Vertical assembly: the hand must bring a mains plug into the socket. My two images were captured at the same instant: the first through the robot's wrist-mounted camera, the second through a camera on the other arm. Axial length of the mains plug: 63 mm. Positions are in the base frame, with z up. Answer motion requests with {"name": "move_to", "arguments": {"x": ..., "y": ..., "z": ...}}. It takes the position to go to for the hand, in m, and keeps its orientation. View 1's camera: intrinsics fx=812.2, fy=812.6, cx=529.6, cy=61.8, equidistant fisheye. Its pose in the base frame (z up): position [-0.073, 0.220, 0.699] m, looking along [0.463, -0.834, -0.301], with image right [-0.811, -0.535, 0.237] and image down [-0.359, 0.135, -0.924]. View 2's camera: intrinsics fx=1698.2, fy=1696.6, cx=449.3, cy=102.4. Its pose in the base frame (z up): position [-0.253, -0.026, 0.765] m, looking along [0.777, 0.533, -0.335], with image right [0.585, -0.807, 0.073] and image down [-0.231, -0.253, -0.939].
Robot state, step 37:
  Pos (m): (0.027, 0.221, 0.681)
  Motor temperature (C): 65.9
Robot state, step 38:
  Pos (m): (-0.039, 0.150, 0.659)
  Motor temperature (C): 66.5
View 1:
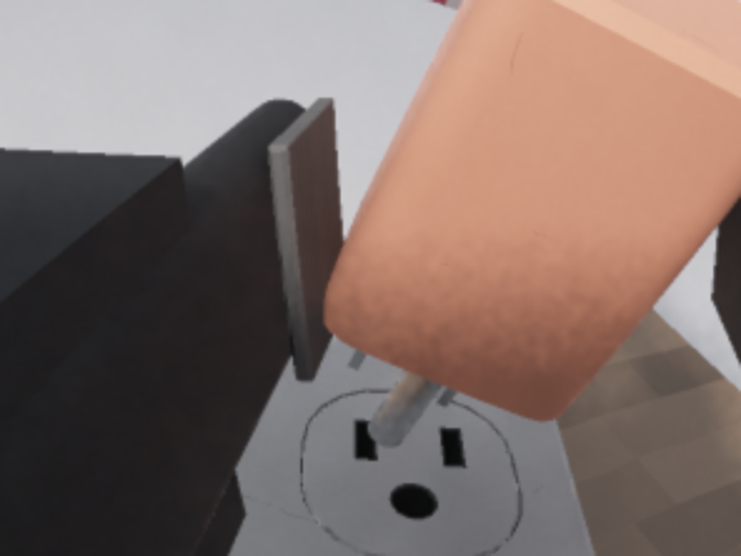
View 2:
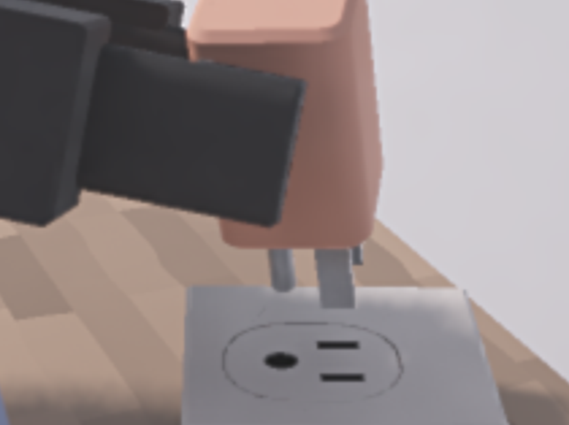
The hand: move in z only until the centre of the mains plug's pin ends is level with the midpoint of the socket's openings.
{"name": "move_to", "arguments": {"x": -0.039, "y": 0.150, "z": 0.646}}
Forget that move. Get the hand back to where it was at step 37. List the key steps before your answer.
Now at (-0.039, 0.150, 0.659)
Move by (0.066, 0.071, 0.022)
x: -0.039 + 0.066 = 0.027
y: 0.150 + 0.071 = 0.221
z: 0.659 + 0.022 = 0.681
Answer: {"name": "move_to", "arguments": {"x": 0.027, "y": 0.221, "z": 0.681}}
